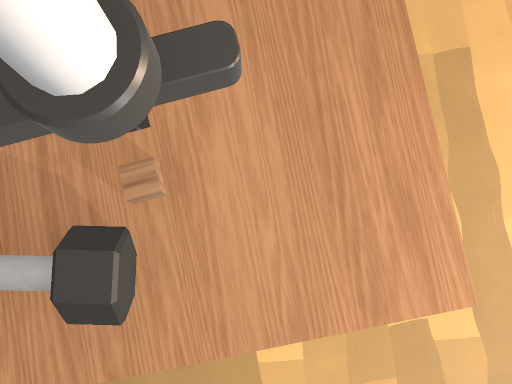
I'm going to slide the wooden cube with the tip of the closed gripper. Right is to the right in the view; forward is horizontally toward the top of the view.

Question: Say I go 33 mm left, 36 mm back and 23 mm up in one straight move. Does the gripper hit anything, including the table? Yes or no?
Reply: No
